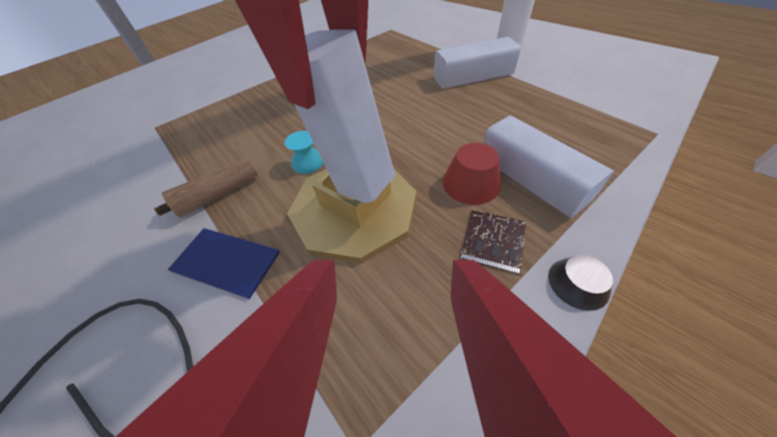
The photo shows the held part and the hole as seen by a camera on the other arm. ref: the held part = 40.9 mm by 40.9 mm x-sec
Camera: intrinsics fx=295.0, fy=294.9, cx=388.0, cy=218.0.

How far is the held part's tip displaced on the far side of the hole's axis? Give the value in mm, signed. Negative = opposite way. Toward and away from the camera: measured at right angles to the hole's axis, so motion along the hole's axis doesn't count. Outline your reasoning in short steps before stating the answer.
Leading end at (365,181), hole at (351,178)
Gap along the axis ≈ 8.6 mm
Pushed straight in, it lands at (367,188)
Its miss has a component of 13.0 px nearer to the camera
Scale that way ≈ 0.79 px/mm
Offset = 13.0 / 0.79 = 16.5 mm
Answer: -16.5

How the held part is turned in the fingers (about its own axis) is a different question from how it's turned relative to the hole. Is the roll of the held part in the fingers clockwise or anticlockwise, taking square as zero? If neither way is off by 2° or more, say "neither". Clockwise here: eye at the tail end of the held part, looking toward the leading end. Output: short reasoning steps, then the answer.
Across its leading end, its midline runs from (351,197) to (379,167)
Square in the fingers, that would run from (351,197) to (379,167)
So it's rolled about 0°
Answer: neither

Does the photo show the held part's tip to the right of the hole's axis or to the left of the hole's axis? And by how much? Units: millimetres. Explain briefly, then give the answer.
Leading end at (365,181), hole at (351,178)
Gap along the axis ≈ 8.6 mm
Pushed straight in, it lands at (367,188)
Its miss has a component of 13.5 px to the right
Scale that way ≈ 1.11 px/mm
Offset = 13.5 / 1.11 = 12.2 mm
Answer: 12.2 mm right

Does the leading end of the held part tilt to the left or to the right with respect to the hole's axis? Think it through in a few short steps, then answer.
Leading end at (365,181)
50 mm back along its center line: (346,132)
If it were straight, that would be at (357,133)
The difference has a component of 10.2 px to the left
At about 1.37 px/mm, that's 10.2 / 1.37 = 7.4 mm
Its tail end leans asin(7.4 / 50) = 9° that way, so its leading end points to the right
Answer: right

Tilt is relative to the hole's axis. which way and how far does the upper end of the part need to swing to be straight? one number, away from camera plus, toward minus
-5°

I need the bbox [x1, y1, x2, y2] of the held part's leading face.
[333, 162, 398, 205]

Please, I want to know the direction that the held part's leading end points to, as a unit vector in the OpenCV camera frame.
[0.22, 0.64, 0.74]

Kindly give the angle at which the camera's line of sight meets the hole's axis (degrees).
47

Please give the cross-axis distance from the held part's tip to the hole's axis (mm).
20.5
